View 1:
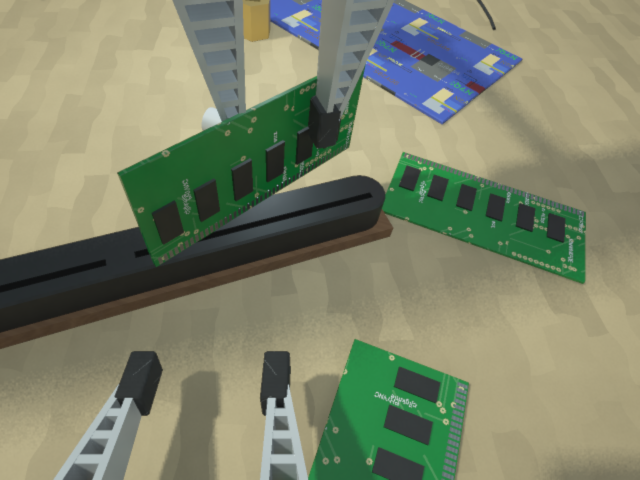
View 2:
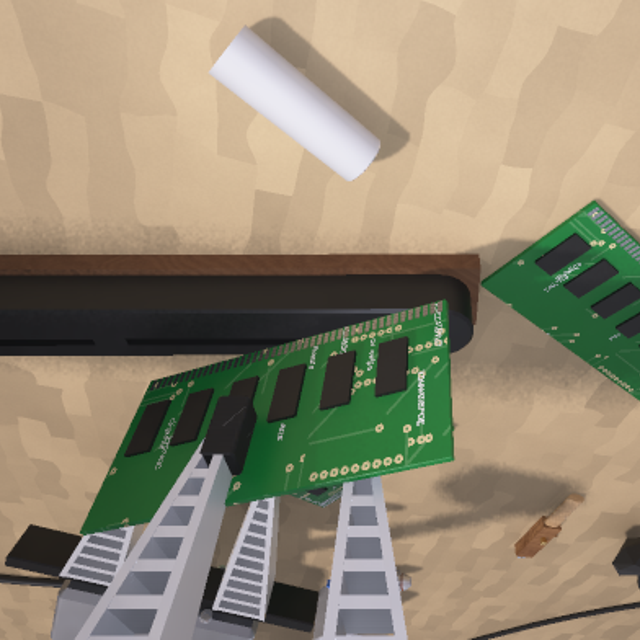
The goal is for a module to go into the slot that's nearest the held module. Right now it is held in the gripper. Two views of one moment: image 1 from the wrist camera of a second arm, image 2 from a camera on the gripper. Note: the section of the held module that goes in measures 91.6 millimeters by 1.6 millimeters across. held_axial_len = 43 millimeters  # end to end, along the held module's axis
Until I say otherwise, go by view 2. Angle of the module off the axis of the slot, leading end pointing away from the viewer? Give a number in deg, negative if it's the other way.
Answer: 0.1

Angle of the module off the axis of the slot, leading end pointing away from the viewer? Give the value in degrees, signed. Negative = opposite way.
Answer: 0.1

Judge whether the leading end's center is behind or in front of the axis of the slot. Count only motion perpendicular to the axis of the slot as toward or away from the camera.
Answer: In front

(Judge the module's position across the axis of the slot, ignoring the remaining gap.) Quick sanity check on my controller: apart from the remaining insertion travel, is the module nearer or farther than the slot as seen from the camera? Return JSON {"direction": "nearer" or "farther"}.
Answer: {"direction": "nearer"}

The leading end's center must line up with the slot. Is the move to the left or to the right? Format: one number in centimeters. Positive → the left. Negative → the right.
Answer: 0.05

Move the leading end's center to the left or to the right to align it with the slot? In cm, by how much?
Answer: Left, 0.05 cm

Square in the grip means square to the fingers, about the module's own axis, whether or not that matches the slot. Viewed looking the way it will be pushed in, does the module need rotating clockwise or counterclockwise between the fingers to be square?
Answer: clockwise

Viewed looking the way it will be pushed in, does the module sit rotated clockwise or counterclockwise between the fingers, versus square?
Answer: counterclockwise

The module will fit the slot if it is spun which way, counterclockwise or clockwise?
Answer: clockwise
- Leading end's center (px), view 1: [263, 198]
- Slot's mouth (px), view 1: [262, 222]
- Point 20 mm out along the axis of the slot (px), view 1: [262, 186]
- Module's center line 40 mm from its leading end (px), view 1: [262, 111]
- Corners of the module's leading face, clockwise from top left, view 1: [159, 260], [342, 148], [345, 150], [162, 263]
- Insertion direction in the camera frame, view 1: [-0.08, 0.59, 0.81]
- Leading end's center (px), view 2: [289, 344]
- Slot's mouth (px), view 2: [288, 342]
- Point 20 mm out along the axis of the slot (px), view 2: [273, 401]
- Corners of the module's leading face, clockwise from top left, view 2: [157, 378], [437, 301], [439, 305], [161, 381]
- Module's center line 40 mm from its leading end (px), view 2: [253, 487]
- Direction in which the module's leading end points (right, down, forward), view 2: [0.00, -0.64, 0.77]
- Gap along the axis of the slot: 0.60 cm
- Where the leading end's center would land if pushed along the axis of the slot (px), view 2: [293, 327]
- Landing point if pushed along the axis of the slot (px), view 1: [263, 209]
